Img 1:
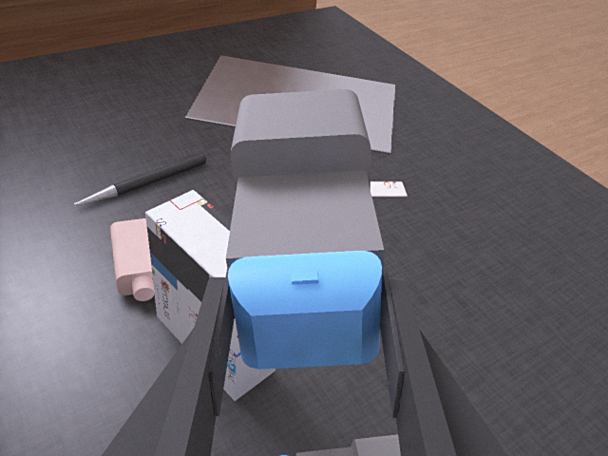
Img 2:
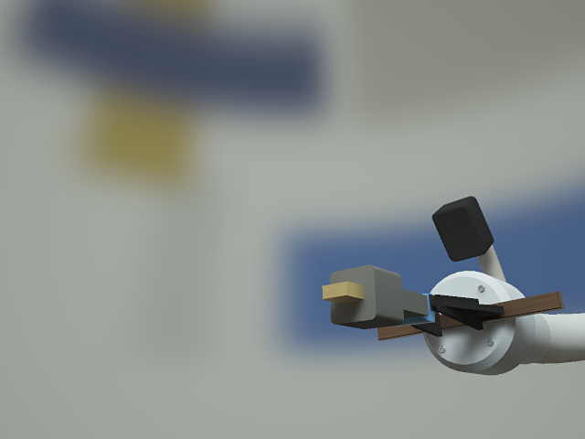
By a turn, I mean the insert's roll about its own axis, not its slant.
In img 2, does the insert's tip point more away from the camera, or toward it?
Toward

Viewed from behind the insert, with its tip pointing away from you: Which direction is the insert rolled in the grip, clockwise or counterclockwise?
Counterclockwise

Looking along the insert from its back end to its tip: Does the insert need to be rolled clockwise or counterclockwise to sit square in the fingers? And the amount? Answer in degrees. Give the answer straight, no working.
Clockwise, 3°

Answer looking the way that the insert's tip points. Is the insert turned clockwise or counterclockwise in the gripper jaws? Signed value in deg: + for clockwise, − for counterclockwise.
-3

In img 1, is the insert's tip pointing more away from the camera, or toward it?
Away
